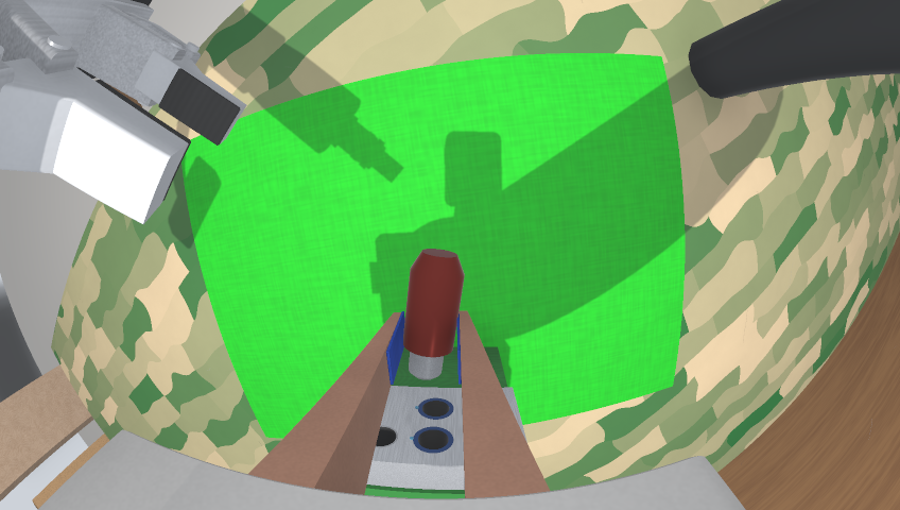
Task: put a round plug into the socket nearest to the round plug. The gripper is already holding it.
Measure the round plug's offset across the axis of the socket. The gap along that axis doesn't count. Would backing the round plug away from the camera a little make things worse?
Yes
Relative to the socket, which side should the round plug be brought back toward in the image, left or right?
Right
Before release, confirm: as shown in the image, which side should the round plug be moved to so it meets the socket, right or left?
Right
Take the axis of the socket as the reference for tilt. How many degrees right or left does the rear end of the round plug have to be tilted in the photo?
7° left.
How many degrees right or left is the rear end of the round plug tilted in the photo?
7° right.
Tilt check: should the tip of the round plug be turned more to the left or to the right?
right
